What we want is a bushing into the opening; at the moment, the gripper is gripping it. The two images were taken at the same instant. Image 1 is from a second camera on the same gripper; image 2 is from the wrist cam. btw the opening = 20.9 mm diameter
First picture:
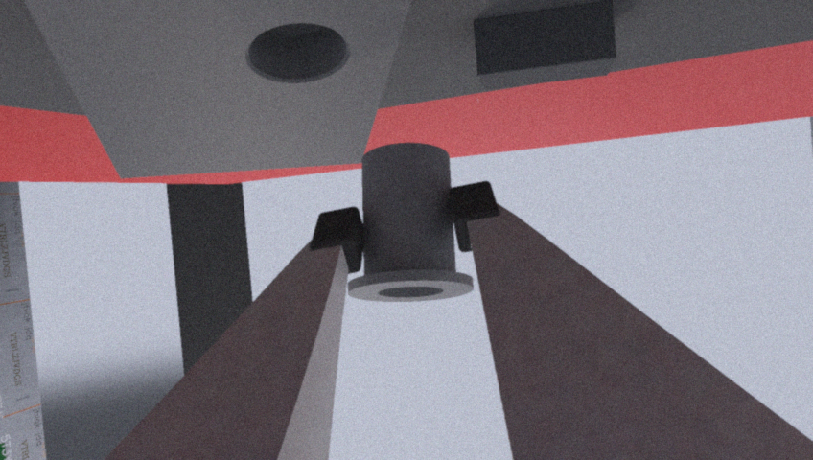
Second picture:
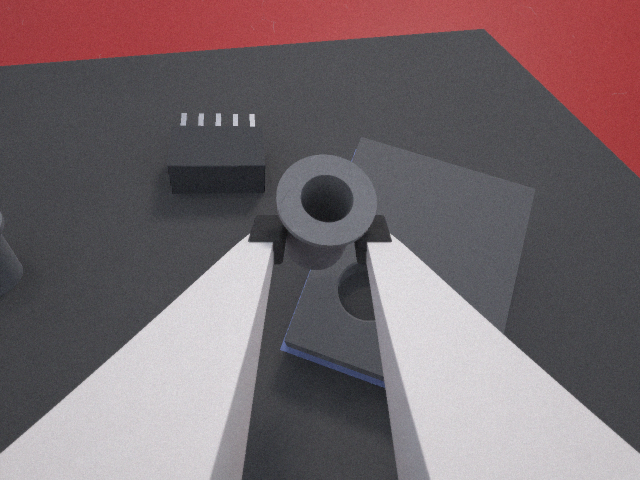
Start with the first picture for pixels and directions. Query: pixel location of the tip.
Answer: (405, 159)
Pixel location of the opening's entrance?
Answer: (298, 55)
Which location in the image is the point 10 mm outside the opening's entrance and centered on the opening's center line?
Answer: (303, 96)
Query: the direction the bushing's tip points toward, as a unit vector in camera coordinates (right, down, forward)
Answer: [-0.04, -0.97, 0.26]
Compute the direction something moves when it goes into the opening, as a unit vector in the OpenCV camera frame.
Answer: [-0.16, -0.94, 0.30]
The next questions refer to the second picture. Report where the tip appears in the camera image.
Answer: (314, 240)
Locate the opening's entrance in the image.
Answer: (368, 290)
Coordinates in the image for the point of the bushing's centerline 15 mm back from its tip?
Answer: (320, 220)
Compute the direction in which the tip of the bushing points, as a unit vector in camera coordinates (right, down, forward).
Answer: [-0.12, 0.38, 0.92]
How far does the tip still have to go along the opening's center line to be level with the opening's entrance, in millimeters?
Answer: 24.7 mm
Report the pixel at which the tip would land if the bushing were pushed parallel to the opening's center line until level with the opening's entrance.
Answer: (315, 265)
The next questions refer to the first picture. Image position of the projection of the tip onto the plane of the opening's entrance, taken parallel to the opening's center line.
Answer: (388, 59)
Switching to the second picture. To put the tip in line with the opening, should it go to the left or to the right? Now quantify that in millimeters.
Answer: 19.2 mm right
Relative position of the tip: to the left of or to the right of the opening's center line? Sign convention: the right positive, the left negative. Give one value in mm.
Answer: -19.2
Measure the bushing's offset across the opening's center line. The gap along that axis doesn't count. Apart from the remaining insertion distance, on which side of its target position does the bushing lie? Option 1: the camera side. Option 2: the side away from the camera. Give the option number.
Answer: 2
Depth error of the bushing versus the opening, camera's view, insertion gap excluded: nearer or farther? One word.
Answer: farther
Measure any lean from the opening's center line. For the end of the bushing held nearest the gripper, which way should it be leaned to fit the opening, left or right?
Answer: left
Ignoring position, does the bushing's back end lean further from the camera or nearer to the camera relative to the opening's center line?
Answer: Further
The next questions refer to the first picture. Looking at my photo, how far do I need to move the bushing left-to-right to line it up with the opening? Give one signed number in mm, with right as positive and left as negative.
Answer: -19.2 mm
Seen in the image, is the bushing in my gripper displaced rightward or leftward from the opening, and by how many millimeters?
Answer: Rightward, 19.2 mm
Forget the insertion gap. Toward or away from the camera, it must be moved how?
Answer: Toward the camera
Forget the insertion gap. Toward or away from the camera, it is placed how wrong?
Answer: Too far away from the camera
